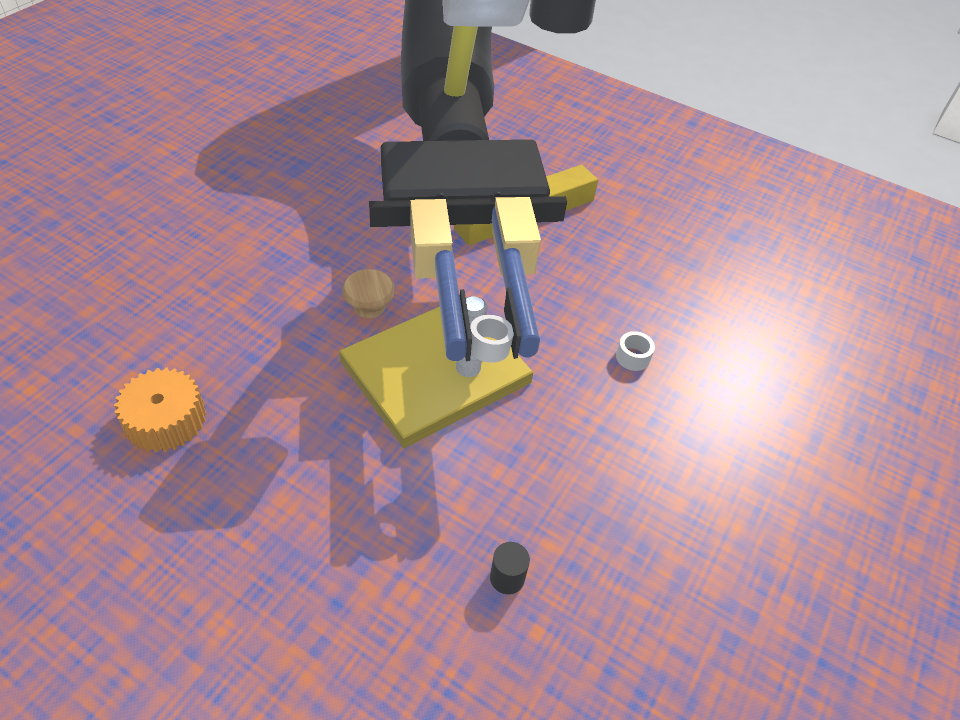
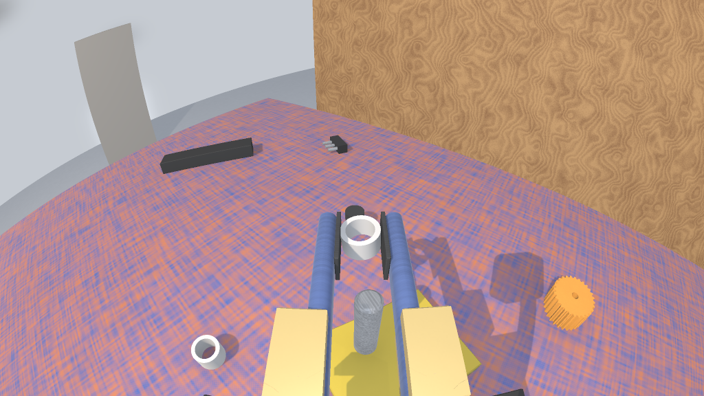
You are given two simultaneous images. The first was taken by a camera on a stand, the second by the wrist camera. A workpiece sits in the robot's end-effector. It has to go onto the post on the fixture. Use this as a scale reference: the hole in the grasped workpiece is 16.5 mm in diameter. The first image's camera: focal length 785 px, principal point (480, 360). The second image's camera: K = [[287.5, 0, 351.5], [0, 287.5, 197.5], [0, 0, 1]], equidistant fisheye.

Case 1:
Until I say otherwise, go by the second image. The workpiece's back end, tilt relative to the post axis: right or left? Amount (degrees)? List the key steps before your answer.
Bottom at (361, 244)
10 mm back along its center line: (360, 233)
If it were straight, that would be at (362, 232)
The difference has a component of 1.5 px left
At about 1.79 px/mm, that's 1.5 / 1.79 = 0.8 mm
Its back end leans asin(0.8 / 10) = 5° that way, so its bottom points right
Answer: Left, 5°

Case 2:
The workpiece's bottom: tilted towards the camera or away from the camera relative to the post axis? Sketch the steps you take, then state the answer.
If it were straight, the workpiece would be seen about 44° from end-on
It's seen about 39° from end-on
Its back end leans 44 - 39 = 5° towards the camera, so its bottom points away from the camera
Answer: Away

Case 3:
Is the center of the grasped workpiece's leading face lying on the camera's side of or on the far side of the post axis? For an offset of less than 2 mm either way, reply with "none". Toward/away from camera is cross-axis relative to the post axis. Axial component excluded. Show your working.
The second image: bottom at (361, 244), post at (369, 299)
The first image: bottom at (488, 347), post at (474, 303)
Let g be the gap along the axis, d the offset away from the second image's camera, and s the offset to the right in the second image
s ≈ -5.7 mm
In the second image it looks 31.2 mm out along the axis: 0.55 g + 0.83 d + 0.03 s = 31.2
In the first image it looks -22.4 mm out along the axis: 0.7 g - 0.71 d - 0.08 s = -22.4
Solving: g = 3.4 mm, d = 35.5 mm
Answer: Far side

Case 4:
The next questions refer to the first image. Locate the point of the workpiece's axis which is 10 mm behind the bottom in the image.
(491, 333)

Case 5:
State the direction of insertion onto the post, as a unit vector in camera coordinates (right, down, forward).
[-0.07, 0.64, 0.76]

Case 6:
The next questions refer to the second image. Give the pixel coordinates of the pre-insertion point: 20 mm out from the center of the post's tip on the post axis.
(371, 275)

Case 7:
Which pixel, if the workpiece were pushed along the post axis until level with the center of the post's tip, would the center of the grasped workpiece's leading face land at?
(361, 248)

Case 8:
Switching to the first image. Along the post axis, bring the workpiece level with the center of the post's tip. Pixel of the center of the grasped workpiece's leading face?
(487, 351)
